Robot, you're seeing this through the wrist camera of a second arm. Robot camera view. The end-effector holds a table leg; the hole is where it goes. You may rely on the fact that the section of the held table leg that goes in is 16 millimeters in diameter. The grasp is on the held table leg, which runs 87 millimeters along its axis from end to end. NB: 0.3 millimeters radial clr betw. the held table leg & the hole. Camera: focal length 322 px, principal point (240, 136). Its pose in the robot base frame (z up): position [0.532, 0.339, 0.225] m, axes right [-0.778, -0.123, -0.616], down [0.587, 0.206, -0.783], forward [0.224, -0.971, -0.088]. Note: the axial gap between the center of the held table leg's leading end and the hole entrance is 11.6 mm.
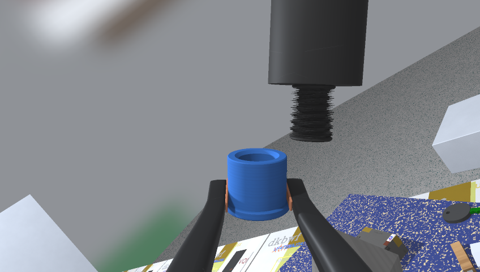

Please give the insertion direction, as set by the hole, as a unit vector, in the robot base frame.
[0.61, 0.00, -0.79]
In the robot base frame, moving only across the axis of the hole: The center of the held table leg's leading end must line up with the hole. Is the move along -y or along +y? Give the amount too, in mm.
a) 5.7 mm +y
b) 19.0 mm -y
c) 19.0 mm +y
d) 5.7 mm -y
b
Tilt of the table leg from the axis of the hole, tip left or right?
Left
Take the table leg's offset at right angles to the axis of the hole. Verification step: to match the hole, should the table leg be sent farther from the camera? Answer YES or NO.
YES
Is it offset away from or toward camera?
Toward
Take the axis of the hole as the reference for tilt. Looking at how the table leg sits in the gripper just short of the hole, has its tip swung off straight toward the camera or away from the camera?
Its tip has swung 4° toward the camera.
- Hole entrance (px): (256, 155)
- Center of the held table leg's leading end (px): (310, 139)
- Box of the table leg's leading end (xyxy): [290, 136, 331, 142]
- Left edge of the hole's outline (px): (238, 154)
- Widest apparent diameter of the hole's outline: 38 px
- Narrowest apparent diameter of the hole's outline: 10 px
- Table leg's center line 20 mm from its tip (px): (313, 84)
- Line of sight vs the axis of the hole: 75 deg
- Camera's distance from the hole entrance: 14.2 cm
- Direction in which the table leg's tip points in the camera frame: [-0.03, 0.99, 0.13]
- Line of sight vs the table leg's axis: 82 deg
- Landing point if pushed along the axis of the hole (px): (309, 169)
